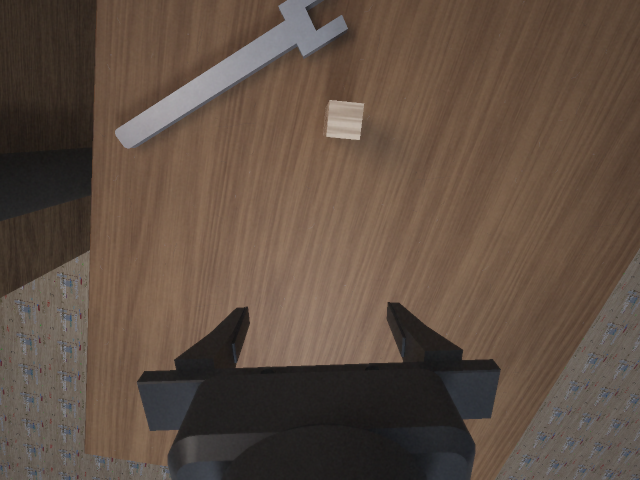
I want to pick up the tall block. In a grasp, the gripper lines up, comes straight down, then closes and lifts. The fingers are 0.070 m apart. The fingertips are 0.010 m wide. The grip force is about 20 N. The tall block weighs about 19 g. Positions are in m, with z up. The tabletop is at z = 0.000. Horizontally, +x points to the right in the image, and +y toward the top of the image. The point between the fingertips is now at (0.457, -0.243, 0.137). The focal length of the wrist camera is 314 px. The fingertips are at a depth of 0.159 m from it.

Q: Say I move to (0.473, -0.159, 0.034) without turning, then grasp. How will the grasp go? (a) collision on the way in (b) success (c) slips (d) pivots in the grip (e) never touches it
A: b
